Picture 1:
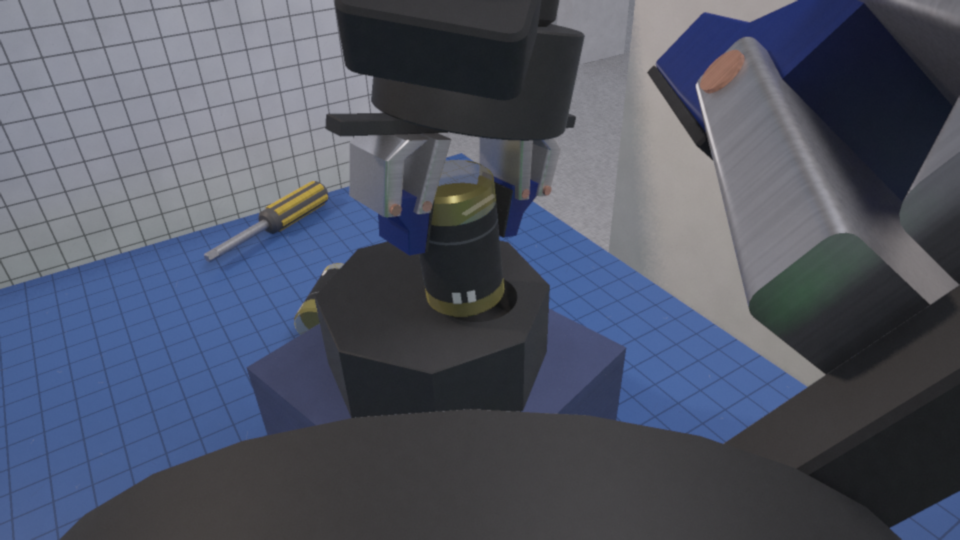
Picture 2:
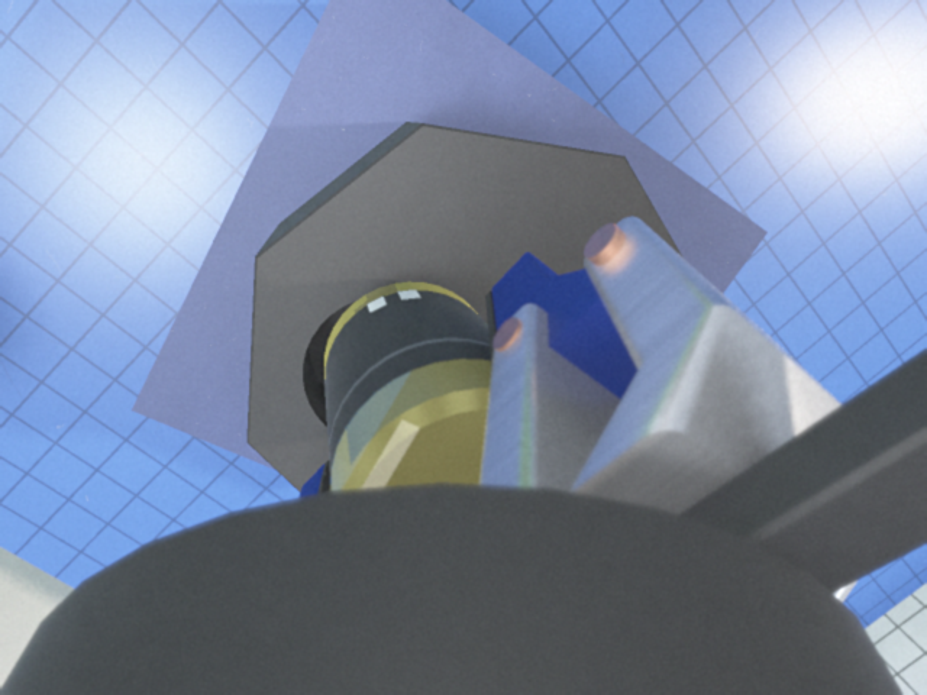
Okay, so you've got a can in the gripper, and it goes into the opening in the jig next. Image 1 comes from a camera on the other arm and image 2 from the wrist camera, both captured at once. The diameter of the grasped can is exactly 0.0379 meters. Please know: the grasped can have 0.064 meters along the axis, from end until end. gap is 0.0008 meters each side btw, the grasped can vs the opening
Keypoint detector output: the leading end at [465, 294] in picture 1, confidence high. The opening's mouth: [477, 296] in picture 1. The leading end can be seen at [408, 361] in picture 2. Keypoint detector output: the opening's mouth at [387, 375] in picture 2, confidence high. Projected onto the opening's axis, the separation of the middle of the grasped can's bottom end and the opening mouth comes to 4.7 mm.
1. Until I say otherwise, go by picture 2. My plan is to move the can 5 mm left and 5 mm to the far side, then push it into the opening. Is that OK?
Not yet. Swing the can's back end 4° left, pivoting on its leading end. Then make that move, and slide it straight in.
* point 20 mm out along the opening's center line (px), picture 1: [476, 263]
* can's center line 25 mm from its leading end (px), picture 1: [459, 252]
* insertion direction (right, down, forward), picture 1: [0.02, 0.81, 0.58]
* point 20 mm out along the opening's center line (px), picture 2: [391, 412]
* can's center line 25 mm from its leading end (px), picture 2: [427, 405]
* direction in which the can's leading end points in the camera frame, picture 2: [-0.21, -0.33, 0.92]
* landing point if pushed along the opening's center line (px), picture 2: [406, 353]
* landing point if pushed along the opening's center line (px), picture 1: [466, 302]
